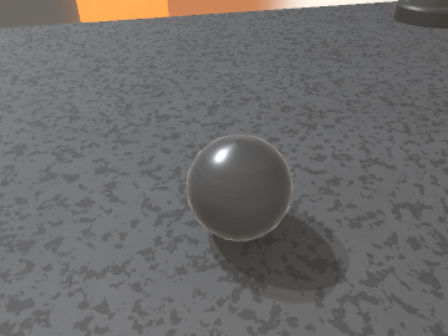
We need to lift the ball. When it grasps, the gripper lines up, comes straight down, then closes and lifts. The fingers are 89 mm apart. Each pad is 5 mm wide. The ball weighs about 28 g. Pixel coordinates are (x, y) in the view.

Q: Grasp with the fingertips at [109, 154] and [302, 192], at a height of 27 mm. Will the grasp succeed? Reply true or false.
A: true
